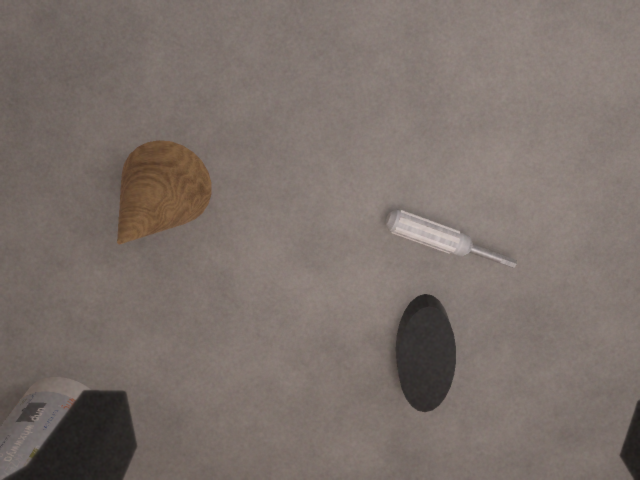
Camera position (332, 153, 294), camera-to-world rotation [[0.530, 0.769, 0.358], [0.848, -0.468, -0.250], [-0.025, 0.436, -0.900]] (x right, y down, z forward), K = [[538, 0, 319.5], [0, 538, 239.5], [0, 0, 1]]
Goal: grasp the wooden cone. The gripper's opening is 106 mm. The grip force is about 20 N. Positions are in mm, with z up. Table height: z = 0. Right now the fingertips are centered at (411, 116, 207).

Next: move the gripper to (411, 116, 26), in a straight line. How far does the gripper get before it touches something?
All the way

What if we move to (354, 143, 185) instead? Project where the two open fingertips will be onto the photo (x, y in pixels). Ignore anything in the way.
(88, 108) and (615, 110)

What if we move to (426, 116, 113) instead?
(241, 264) and (519, 267)

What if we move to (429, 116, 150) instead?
(229, 326) and (558, 331)
